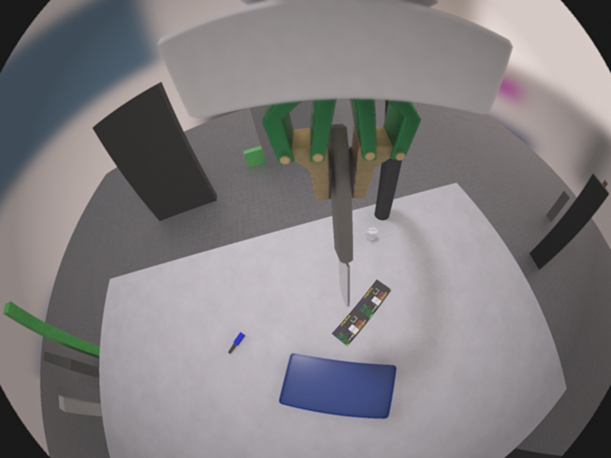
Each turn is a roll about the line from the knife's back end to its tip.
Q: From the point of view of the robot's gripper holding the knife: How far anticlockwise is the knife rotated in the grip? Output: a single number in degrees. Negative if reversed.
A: 9
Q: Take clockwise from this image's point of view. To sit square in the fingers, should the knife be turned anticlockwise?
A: No
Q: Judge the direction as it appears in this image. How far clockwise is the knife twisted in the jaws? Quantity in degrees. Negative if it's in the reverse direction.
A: -9
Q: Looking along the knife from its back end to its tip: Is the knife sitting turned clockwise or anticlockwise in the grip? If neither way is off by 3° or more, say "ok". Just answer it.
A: Anticlockwise
